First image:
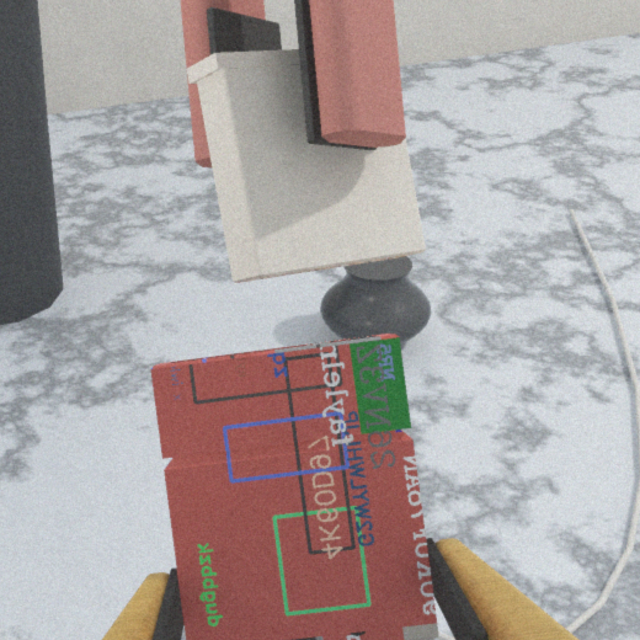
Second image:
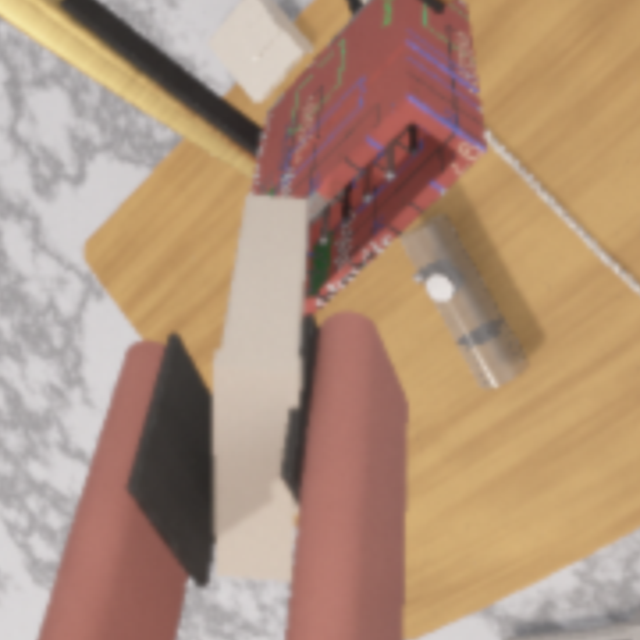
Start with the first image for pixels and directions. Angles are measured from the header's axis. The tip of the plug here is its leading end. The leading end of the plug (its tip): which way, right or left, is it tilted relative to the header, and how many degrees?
Right, 3°
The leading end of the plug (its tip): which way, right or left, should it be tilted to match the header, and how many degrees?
Left, 3°
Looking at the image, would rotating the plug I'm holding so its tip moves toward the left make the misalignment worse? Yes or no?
No
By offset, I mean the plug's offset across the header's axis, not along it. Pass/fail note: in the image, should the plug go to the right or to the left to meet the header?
To the left
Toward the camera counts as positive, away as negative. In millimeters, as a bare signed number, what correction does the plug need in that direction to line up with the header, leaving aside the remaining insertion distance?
-4
